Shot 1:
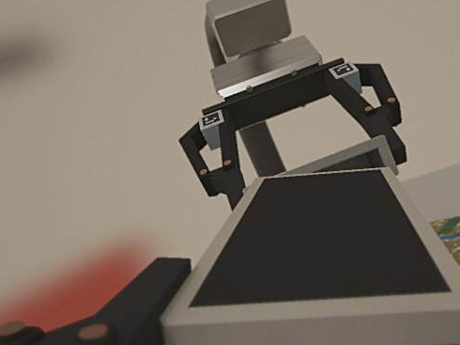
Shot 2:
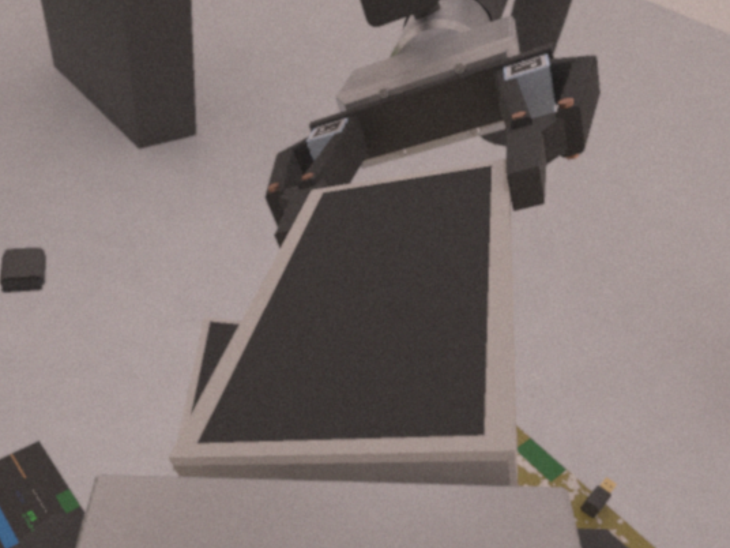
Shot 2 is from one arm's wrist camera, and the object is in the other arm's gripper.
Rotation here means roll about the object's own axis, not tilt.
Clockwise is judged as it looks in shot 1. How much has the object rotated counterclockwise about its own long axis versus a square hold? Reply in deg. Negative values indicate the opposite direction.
+6.2
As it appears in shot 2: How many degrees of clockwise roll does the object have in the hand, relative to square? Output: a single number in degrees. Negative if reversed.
+6.2
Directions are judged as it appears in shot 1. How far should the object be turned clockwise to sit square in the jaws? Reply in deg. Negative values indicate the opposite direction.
+6.2
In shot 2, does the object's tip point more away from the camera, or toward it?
Toward
